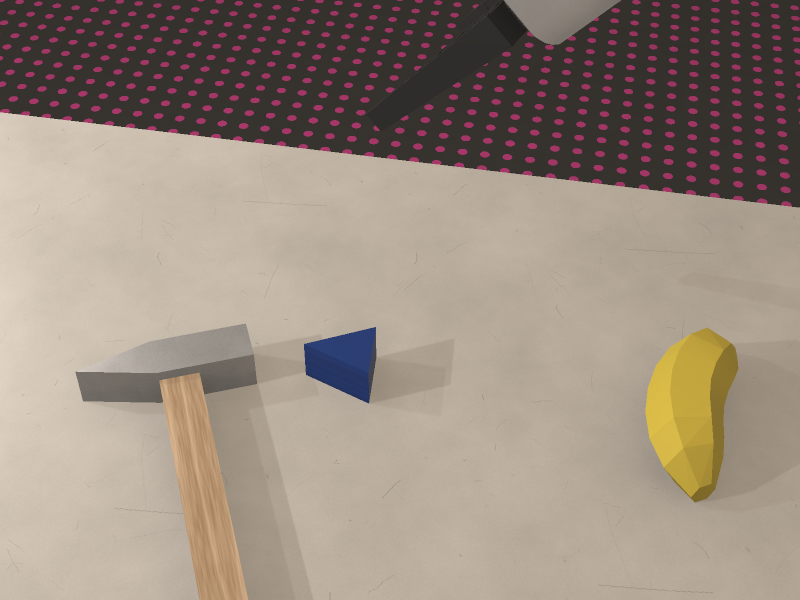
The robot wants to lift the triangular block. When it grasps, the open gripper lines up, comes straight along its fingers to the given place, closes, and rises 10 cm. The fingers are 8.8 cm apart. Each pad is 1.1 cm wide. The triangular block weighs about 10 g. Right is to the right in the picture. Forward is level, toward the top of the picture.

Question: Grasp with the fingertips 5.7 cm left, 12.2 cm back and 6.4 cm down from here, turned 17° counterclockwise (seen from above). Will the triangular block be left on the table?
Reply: Yes.
